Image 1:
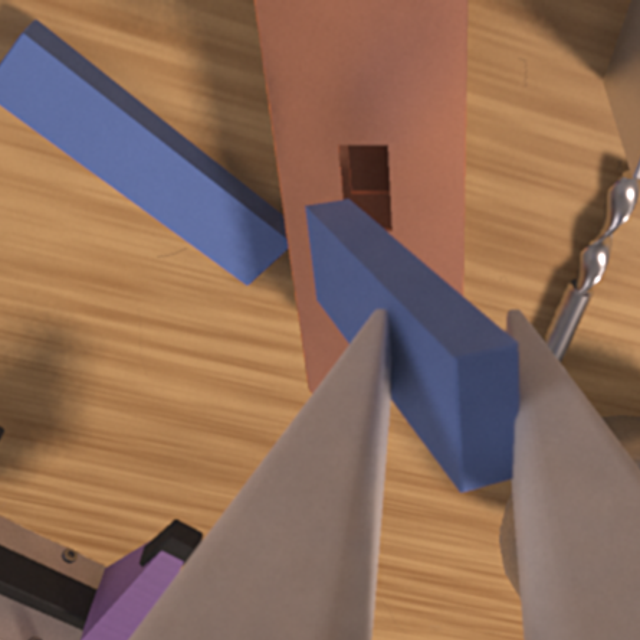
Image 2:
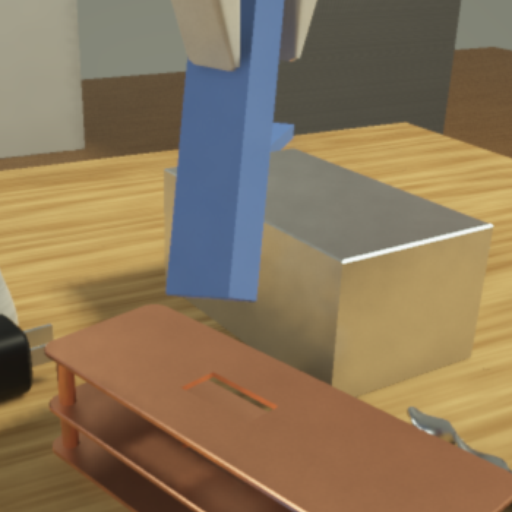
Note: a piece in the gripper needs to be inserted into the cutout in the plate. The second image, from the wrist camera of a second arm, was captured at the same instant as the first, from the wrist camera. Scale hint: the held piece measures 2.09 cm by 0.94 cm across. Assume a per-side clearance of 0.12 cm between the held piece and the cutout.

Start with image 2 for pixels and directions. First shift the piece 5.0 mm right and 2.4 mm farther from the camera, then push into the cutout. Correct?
Not yet. Swing the piece's rear end 4 degrees left and 26 degrees closer to the camera, pivoting on its tip. Then make that move, and guide it straight in.
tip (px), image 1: (331, 249)
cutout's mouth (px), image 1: (366, 189)
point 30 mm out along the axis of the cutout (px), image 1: (356, 261)
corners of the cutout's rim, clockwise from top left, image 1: (337, 145), (388, 145), (392, 231), (345, 231)
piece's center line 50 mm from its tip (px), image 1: (408, 333)
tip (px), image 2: (210, 298)
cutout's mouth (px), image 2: (228, 396)
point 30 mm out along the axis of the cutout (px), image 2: (231, 288)
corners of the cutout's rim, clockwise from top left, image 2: (180, 387), (213, 371), (278, 406), (245, 424)
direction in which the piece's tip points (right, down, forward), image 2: [-0.09, 1.00, 0.00]
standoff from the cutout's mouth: 28.3 mm
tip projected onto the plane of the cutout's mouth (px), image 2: (208, 401)
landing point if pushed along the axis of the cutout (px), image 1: (343, 183)
